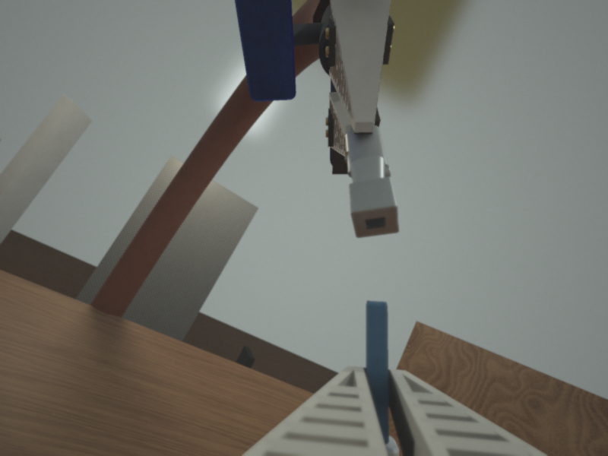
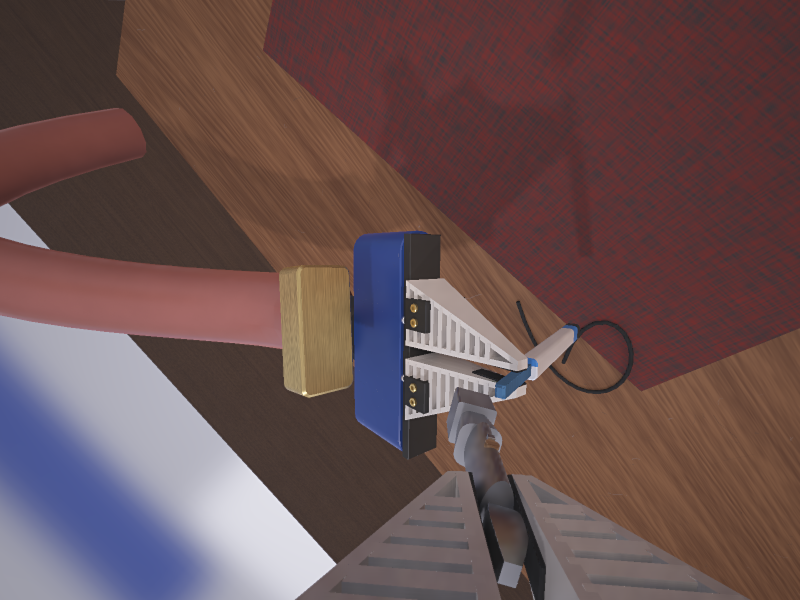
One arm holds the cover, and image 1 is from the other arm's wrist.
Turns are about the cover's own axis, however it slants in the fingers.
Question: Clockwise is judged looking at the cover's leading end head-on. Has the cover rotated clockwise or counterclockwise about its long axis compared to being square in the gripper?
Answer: Counterclockwise

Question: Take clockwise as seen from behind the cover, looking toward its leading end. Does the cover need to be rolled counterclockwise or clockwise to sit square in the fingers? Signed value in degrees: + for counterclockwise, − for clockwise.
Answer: 13

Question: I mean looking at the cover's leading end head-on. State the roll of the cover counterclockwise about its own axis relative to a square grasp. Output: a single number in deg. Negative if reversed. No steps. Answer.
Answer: 13

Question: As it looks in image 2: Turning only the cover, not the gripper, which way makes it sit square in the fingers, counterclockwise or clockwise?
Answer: Counterclockwise
